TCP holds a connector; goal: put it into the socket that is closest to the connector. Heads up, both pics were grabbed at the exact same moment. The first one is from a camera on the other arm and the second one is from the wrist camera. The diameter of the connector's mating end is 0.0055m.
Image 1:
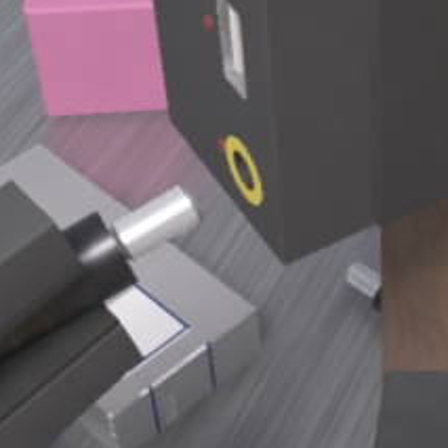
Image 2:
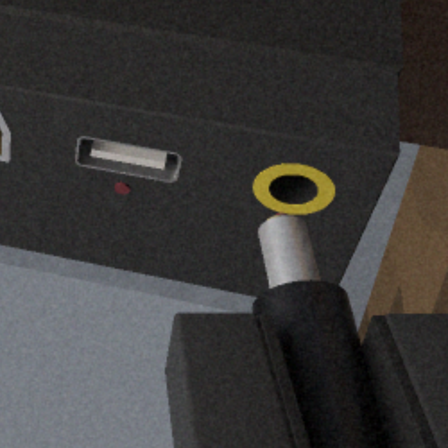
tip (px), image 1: (195, 200)
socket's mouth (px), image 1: (243, 170)
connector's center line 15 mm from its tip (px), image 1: (89, 262)
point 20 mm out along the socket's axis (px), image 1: (102, 230)
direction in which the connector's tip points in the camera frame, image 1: [0.84, -0.50, 0.20]
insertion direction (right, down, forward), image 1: [0.84, -0.36, 0.41]
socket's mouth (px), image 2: (293, 189)
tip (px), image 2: (280, 223)
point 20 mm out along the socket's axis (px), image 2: (286, 321)
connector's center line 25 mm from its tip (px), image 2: (327, 421)
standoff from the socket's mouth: 9 mm
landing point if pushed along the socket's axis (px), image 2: (284, 169)
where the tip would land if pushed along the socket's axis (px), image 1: (255, 175)

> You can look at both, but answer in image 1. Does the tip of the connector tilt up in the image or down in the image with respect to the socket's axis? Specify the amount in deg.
up, 8 deg

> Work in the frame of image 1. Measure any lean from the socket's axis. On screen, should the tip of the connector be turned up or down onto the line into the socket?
down

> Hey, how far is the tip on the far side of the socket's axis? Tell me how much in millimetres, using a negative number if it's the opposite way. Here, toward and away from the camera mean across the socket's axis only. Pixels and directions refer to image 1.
-4

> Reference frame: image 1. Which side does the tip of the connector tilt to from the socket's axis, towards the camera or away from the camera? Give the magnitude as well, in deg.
towards, 12 deg

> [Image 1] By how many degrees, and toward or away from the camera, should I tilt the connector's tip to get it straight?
12 degrees, away from the camera.

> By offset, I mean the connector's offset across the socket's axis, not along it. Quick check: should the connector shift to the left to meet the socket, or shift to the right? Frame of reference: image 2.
It should shift to the right.

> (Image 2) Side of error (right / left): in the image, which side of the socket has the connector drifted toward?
Left
